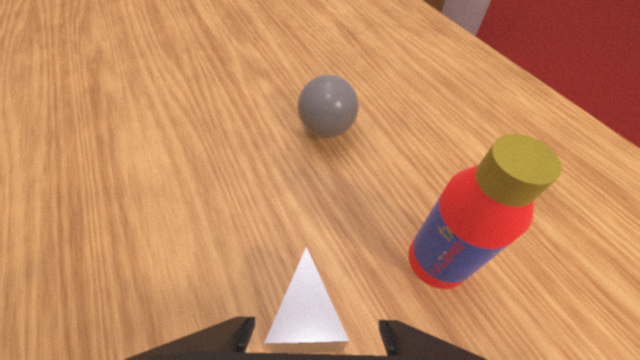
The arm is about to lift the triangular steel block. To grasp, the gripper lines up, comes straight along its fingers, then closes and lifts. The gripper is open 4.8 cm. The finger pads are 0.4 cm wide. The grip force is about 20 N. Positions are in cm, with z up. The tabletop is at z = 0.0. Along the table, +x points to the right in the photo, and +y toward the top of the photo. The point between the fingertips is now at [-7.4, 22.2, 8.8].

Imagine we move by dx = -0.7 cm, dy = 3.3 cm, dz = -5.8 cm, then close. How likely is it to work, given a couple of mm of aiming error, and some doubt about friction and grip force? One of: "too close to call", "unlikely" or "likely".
too close to call

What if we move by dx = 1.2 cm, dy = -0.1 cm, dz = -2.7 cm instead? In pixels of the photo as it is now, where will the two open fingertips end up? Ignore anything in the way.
[290, 335] and [394, 337]

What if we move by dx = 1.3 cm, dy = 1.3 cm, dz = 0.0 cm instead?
[291, 286] and [406, 289]

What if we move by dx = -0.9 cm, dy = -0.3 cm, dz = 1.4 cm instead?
[222, 321] and [359, 324]

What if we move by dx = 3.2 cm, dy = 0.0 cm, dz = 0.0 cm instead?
[338, 321] and [460, 324]

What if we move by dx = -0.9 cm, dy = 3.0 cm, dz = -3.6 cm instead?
[256, 275] and [345, 277]

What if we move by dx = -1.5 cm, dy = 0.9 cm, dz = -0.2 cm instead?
[222, 299] and [338, 302]

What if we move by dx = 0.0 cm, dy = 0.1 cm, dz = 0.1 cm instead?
[255, 317] and [378, 320]
